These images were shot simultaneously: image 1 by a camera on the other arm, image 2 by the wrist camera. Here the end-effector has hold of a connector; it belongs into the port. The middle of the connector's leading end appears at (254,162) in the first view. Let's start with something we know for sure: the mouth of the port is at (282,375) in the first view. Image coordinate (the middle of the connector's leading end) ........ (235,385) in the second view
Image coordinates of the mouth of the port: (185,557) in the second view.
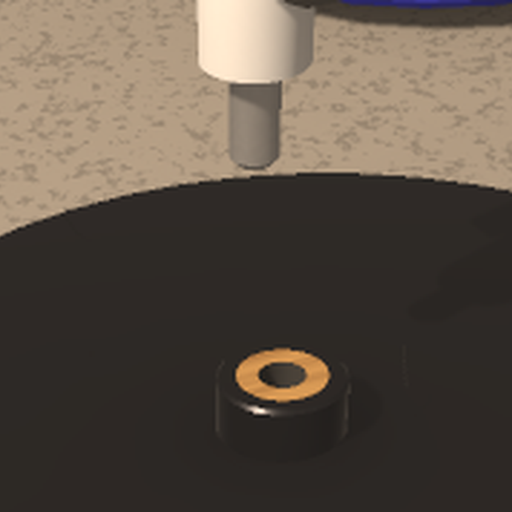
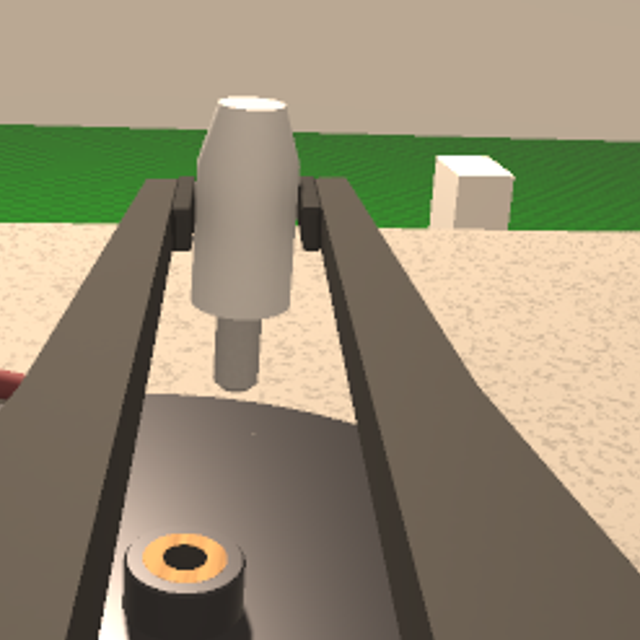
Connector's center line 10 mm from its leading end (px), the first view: (255,68)
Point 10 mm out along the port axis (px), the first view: (284,296)
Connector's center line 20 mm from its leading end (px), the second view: (244,229)
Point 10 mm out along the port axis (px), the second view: (188,487)
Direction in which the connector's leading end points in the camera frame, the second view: [-0.06, 0.96, 0.27]
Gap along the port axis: 0.024 m
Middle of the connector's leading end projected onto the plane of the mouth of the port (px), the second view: (225,555)
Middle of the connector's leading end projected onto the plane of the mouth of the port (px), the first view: (252,357)
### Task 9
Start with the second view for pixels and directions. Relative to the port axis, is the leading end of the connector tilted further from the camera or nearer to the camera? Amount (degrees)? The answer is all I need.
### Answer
0°
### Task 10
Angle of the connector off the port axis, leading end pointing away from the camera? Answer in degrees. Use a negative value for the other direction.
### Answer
0
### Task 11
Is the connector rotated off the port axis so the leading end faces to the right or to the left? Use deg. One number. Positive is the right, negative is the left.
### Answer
0
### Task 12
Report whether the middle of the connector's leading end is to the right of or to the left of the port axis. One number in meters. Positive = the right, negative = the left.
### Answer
0.005
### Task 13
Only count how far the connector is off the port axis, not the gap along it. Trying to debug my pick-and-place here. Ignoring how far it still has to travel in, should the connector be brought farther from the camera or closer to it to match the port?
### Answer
Closer
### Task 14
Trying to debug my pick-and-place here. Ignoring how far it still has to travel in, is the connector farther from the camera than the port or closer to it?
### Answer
Farther
